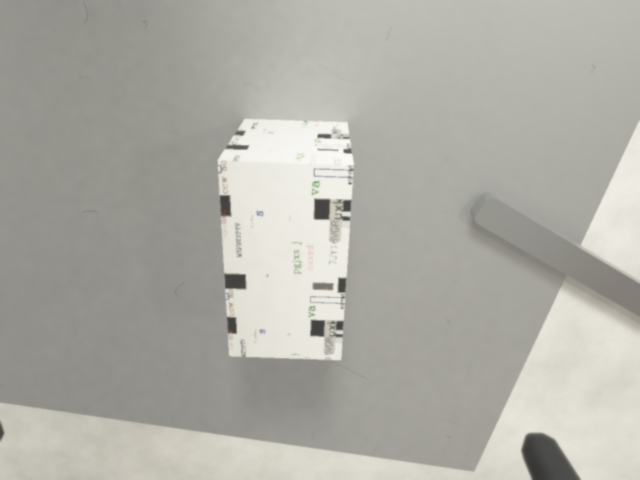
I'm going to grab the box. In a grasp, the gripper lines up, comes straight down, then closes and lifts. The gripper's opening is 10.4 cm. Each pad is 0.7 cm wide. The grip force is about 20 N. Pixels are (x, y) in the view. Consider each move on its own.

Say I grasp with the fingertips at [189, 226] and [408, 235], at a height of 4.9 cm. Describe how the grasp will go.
It's held firmly, and lifts cleanly.

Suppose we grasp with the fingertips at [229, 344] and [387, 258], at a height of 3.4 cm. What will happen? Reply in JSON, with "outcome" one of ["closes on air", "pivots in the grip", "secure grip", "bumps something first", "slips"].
{"outcome": "slips"}

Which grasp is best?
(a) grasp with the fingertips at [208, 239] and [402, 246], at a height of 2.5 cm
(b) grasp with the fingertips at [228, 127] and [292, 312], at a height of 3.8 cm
(a)

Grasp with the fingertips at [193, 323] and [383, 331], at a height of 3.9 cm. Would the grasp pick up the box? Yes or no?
No

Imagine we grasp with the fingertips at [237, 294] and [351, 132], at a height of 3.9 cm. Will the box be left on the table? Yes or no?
Yes

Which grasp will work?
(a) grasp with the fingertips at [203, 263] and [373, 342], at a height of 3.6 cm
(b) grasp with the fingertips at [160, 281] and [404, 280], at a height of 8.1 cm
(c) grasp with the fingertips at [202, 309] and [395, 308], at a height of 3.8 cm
(c)
